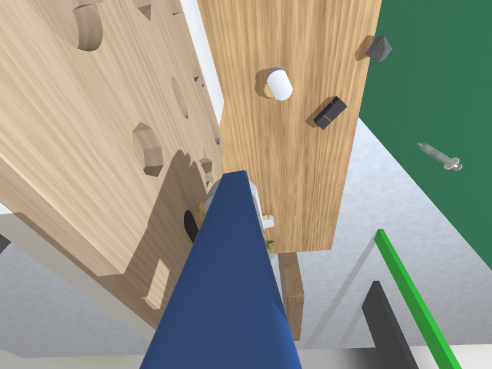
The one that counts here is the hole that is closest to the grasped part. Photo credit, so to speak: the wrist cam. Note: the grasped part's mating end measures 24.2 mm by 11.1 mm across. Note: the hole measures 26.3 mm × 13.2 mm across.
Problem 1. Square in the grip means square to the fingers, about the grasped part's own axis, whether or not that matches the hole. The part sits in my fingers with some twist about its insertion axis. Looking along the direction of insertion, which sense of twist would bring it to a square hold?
Counterclockwise

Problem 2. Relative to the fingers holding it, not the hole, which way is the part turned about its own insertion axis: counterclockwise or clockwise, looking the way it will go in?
Clockwise
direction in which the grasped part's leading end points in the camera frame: [-0.98, 0.15, 0.14]
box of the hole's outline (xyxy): [183, 210, 202, 250]
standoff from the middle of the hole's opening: 1.0 mm

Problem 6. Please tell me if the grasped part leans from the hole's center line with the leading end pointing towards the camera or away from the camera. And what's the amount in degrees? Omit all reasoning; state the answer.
0.3° away

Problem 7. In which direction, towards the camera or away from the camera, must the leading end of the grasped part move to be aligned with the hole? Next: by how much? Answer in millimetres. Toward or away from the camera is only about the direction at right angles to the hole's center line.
4.7 mm towards

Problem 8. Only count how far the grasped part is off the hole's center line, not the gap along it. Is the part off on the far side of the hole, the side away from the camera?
Yes
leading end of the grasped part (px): [197, 220]
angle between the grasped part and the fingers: 89.1°
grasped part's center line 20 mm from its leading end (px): [232, 215]

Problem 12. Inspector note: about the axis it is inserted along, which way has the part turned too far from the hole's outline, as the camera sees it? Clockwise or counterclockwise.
clockwise
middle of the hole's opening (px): [193, 230]
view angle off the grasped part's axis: 69.2°

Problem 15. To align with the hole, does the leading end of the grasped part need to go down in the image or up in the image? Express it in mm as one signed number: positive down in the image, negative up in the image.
5.2

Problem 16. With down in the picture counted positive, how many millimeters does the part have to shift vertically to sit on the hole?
5.2 mm
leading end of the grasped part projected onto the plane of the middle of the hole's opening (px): [195, 220]
